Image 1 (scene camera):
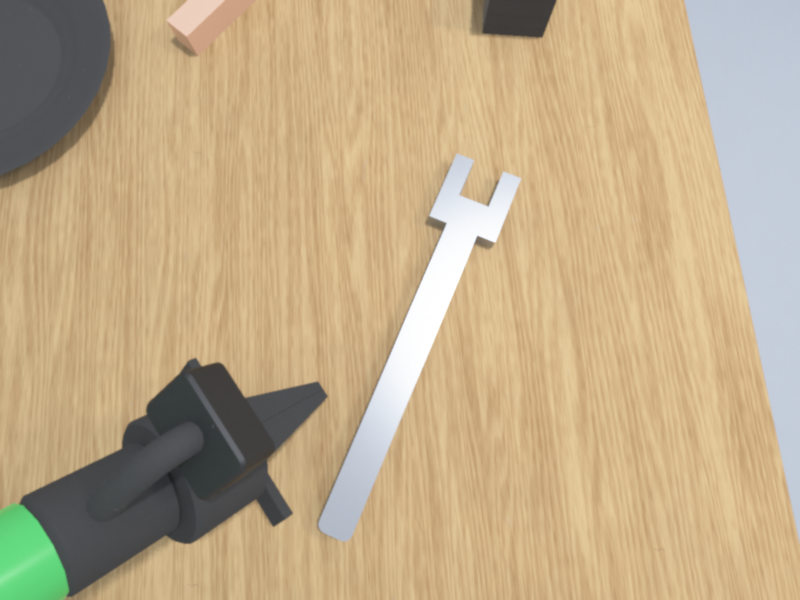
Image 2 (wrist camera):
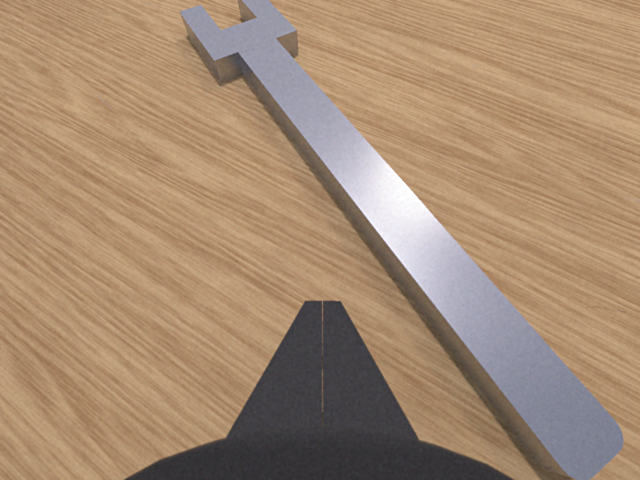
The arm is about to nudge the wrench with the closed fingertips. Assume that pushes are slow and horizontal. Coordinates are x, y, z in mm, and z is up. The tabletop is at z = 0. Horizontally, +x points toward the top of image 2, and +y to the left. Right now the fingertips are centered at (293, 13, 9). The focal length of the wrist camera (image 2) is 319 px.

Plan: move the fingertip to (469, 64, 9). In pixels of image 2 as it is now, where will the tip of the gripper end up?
(237, 23)

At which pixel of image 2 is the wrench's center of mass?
(325, 138)

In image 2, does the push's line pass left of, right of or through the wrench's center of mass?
Left of it

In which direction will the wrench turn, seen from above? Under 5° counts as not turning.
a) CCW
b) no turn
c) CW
c
